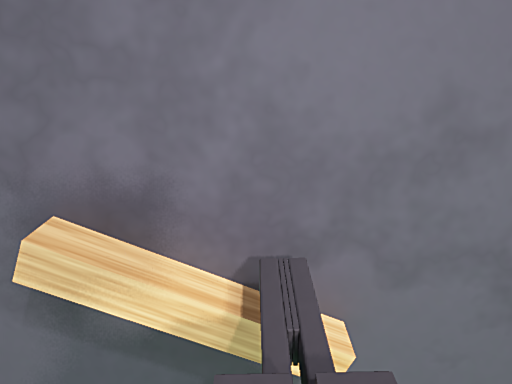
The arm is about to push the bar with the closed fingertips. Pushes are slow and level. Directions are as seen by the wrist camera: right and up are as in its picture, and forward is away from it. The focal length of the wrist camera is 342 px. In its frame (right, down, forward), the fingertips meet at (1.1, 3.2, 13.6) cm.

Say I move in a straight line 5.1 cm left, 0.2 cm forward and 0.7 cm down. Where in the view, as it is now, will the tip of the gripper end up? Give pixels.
(155, 289)

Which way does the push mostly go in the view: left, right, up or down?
left

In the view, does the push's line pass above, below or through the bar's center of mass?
Above it

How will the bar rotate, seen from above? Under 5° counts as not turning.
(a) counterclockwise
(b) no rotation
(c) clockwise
a
